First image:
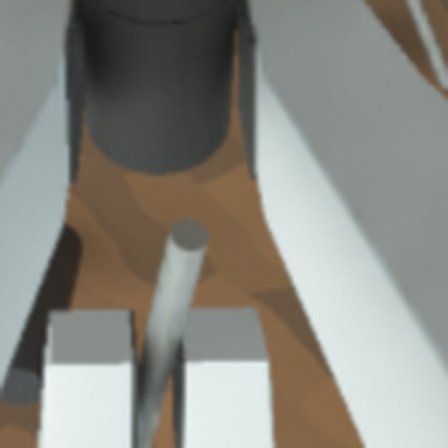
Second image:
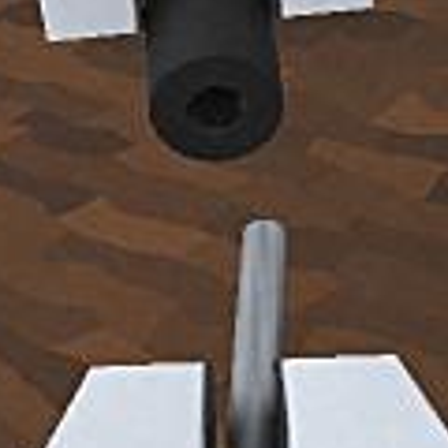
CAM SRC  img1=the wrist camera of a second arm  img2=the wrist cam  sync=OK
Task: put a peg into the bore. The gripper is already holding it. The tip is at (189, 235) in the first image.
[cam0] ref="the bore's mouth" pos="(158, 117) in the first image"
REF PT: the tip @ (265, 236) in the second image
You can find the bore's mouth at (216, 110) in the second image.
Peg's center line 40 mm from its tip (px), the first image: (146, 403)
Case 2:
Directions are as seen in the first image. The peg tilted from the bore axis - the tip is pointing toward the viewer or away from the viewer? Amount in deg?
0°
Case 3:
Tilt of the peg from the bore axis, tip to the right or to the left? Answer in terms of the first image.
Right
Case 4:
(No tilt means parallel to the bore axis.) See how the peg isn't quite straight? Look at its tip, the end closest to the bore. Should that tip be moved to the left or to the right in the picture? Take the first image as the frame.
Left
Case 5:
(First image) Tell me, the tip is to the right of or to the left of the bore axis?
Right
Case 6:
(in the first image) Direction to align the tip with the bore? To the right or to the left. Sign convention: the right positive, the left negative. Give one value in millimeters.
-4
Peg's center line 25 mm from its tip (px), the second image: (252, 430)
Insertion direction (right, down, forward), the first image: [0.00, -0.70, -0.71]
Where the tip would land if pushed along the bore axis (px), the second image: (249, 107)
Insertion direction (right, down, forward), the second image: [-0.04, -0.66, 0.75]
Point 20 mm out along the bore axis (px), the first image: (157, 228)
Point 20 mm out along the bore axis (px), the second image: (227, 231)
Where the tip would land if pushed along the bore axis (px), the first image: (193, 117)
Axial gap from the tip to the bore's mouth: 21 mm
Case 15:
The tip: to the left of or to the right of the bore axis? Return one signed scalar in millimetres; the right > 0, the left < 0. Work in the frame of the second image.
4
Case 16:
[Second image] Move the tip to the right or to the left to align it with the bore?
Left
